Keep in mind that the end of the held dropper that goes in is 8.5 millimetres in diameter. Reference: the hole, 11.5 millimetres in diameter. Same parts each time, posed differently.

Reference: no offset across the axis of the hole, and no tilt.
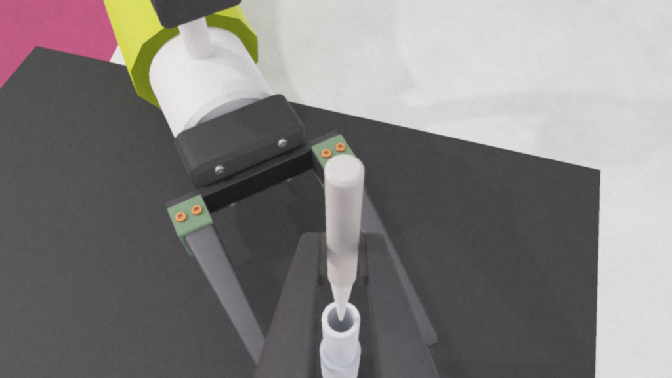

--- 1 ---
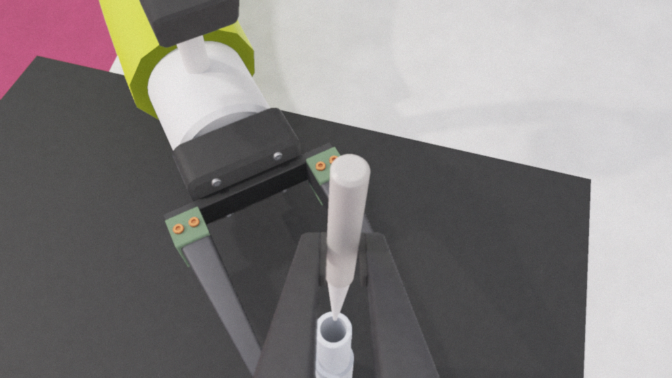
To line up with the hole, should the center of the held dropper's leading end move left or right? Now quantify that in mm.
Left, 0.8 mm

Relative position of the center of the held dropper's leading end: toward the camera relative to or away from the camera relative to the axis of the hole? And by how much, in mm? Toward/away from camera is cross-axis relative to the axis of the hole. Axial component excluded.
Away, 1.5 mm

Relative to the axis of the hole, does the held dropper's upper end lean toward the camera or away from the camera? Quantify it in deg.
0°

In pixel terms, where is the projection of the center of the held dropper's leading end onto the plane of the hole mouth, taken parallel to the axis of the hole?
(335, 325)

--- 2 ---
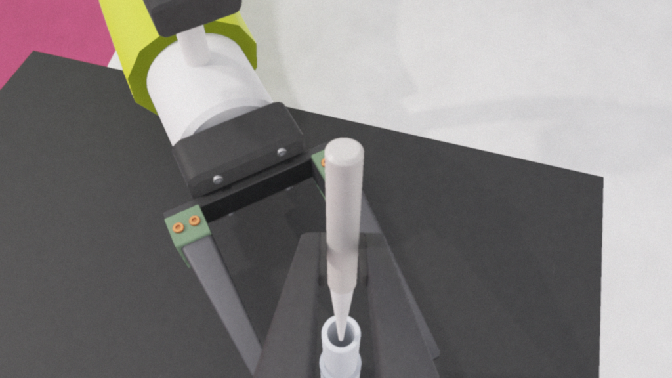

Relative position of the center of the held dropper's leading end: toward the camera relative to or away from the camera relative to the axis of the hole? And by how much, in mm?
Toward, 2.3 mm

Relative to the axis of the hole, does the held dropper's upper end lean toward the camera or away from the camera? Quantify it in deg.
Away, 8°

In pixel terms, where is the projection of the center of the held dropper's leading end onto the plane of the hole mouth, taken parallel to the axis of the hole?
(341, 338)

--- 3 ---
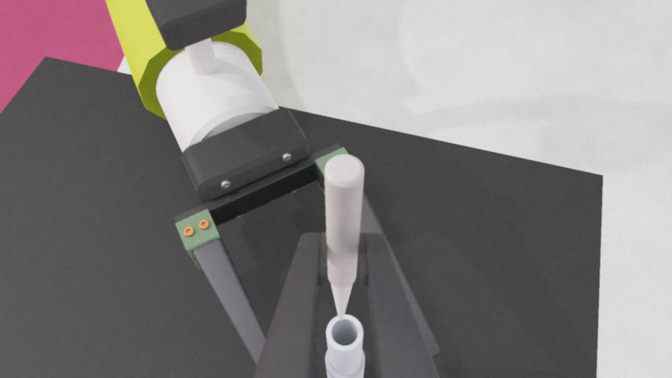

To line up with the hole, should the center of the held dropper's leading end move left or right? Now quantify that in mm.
Right, 1.4 mm

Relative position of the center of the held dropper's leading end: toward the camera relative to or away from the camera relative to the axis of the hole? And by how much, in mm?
Away, 2.8 mm

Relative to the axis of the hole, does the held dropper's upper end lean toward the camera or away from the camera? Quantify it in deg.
Away, 1°

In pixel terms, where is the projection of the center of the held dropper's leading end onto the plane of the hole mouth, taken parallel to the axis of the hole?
(341, 325)

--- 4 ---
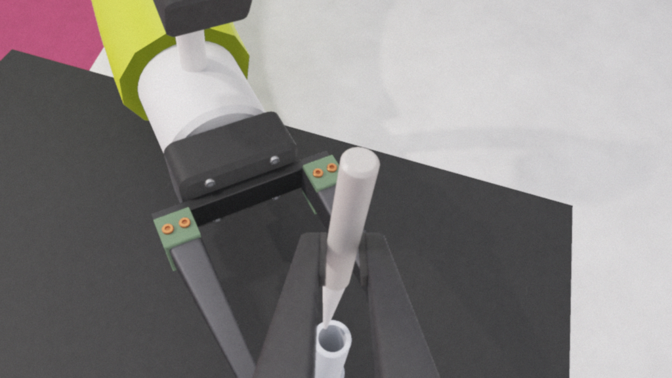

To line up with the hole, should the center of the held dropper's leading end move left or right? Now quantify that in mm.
Right, 3.8 mm

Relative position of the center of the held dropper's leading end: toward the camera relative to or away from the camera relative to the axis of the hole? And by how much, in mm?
Away, 3.1 mm

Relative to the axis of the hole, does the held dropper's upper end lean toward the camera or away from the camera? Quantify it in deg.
0°

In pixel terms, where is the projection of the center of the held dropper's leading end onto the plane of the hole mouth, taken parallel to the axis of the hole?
(324, 328)

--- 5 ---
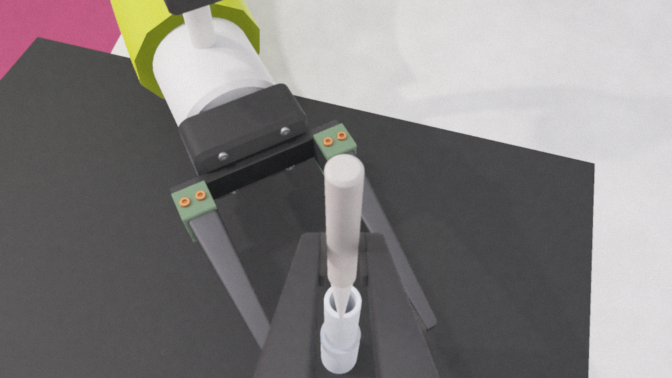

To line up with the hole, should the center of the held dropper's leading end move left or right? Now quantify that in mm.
Right, 0.3 mm

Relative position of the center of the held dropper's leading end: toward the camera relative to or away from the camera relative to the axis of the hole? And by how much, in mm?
Toward, 8.1 mm

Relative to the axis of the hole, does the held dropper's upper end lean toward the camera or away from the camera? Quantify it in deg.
0°

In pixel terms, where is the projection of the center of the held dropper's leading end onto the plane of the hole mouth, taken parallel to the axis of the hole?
(340, 319)
